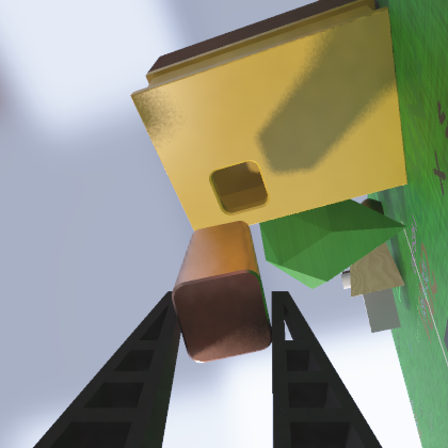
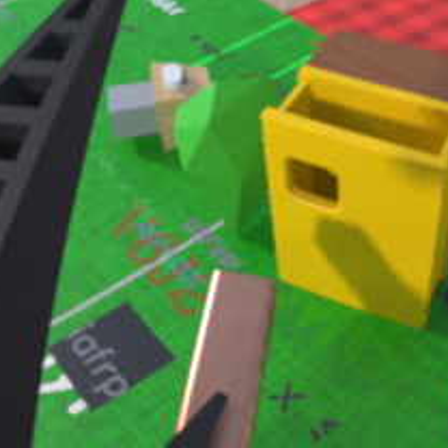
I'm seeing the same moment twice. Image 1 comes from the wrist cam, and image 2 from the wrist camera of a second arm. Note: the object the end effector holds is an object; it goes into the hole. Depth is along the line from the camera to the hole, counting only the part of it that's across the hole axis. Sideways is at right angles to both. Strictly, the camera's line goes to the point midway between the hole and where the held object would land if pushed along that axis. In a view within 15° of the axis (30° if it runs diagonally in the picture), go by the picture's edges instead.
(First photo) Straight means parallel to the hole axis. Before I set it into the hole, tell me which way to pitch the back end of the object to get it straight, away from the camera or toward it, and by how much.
Away from the camera by 20°

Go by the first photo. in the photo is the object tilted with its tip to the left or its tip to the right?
left

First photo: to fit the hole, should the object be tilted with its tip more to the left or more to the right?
right

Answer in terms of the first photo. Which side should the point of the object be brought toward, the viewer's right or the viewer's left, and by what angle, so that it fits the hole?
The viewer's right, 2°

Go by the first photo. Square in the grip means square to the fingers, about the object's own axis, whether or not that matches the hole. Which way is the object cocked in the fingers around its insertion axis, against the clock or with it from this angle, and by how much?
Against the clock, 11°

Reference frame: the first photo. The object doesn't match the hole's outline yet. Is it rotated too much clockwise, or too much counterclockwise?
It's rotated too much clockwise.

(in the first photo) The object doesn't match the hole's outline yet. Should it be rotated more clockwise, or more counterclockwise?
It should be rotated more counterclockwise.

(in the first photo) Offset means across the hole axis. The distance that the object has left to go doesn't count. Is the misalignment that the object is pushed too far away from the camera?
No

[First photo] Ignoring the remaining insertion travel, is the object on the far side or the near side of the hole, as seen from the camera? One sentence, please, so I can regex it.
It is on the near side.

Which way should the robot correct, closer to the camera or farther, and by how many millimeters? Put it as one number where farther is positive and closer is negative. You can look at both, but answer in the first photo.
+2 mm

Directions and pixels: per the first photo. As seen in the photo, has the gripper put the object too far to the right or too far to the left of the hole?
It has put it too far to the left.

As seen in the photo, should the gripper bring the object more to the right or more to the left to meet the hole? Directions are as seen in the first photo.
It should bring it more to the right.
